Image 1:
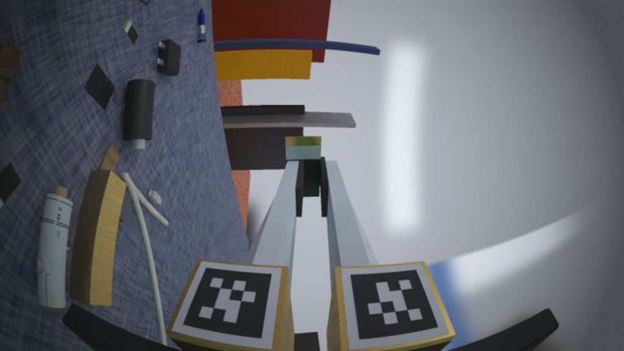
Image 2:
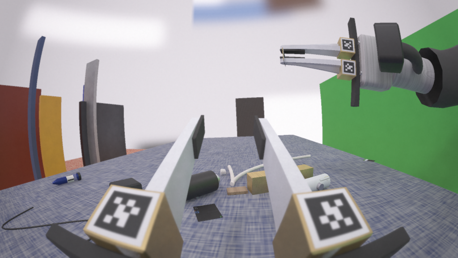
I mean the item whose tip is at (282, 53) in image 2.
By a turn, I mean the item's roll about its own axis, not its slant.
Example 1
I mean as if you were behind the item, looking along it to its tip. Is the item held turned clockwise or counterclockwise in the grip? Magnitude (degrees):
Clockwise, 5°
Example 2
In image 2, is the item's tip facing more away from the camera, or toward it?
Toward
